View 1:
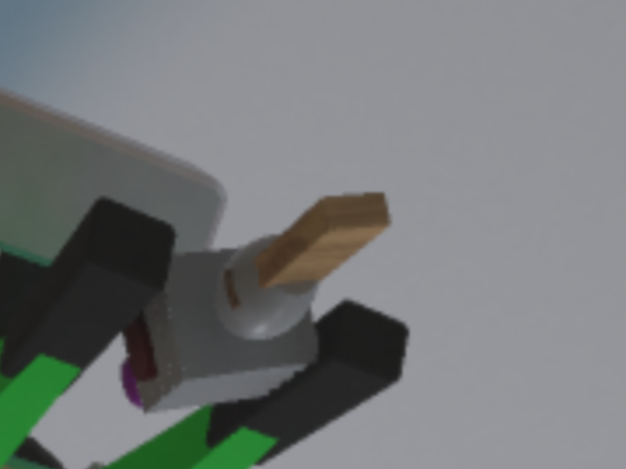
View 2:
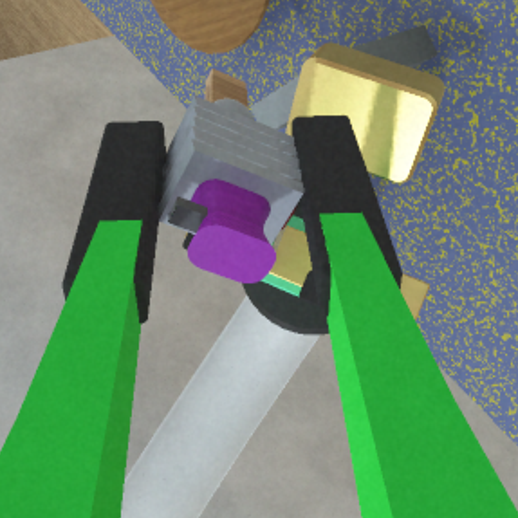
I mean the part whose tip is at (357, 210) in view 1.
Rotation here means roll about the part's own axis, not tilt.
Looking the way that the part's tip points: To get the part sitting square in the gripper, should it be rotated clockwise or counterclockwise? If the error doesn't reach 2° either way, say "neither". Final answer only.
counterclockwise
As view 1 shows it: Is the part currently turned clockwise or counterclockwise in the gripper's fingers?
counterclockwise
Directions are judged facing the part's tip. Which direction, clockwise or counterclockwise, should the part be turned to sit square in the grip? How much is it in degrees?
27° clockwise
